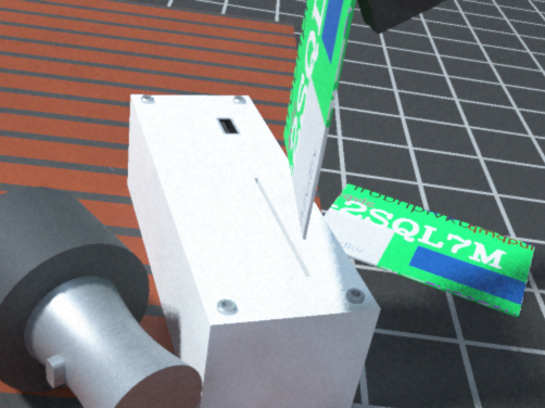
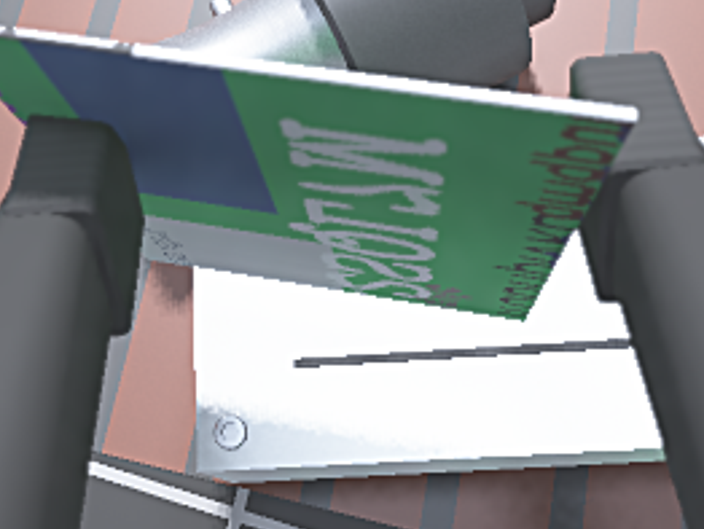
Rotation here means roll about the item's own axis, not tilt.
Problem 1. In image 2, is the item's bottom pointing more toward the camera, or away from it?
Away

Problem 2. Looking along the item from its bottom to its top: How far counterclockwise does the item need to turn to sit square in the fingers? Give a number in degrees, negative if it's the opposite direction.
-13.1

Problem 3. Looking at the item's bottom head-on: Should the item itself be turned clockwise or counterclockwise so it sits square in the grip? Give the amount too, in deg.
13.1° clockwise
